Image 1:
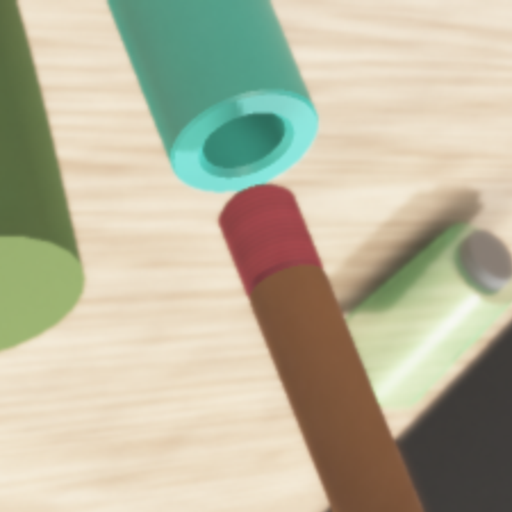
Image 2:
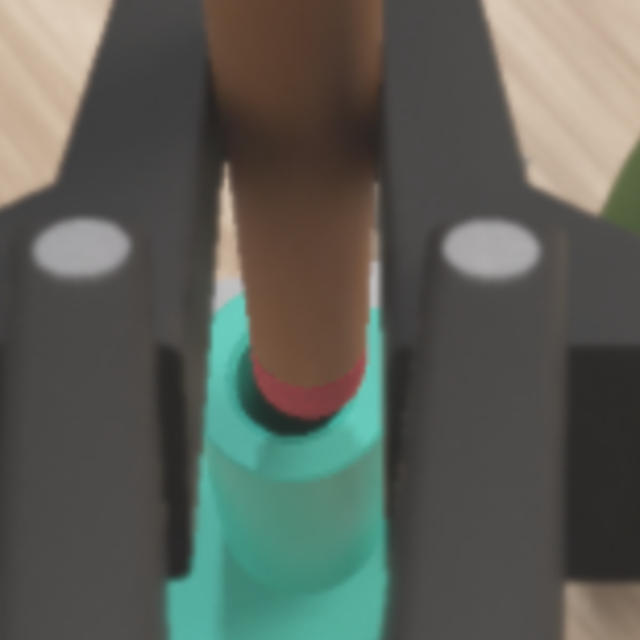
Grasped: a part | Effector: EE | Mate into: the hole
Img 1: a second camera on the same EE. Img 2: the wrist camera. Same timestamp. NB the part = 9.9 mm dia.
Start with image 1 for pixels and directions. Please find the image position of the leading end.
[253, 203]
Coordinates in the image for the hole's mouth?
[246, 146]
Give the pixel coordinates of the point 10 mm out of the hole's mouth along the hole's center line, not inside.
[276, 218]
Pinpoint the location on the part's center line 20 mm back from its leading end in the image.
[313, 352]
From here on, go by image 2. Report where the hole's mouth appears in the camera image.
[292, 378]
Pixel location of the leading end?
[310, 364]
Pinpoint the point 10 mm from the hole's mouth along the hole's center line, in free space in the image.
[290, 349]
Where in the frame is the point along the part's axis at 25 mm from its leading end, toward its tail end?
[306, 283]
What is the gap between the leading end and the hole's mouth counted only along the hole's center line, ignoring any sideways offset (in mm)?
7 mm
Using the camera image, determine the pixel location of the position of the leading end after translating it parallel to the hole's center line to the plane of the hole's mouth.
[311, 384]
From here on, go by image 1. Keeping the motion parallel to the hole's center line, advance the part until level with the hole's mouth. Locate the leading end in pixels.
[232, 151]
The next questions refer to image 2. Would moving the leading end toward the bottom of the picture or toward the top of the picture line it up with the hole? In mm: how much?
up, 1 mm
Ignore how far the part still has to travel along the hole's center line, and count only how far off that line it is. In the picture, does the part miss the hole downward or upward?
It misses downward in the picture.
